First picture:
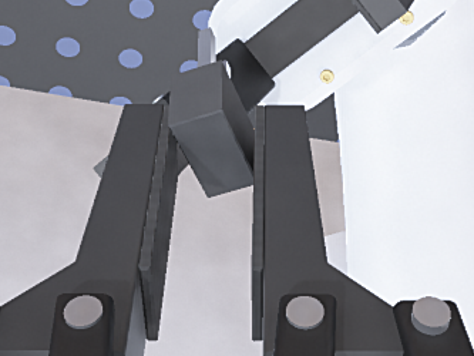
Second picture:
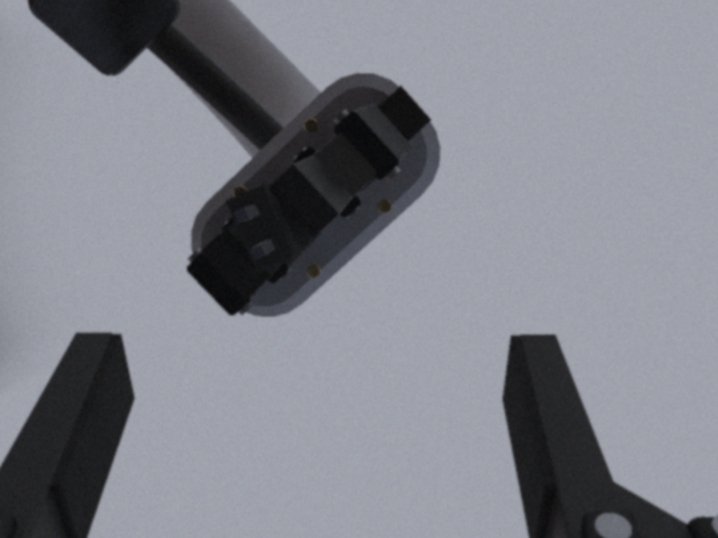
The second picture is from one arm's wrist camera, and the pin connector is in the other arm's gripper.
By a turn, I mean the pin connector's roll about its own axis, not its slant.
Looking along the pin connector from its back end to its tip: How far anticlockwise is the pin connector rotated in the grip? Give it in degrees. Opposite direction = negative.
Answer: +19
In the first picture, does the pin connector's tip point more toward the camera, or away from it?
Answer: Away
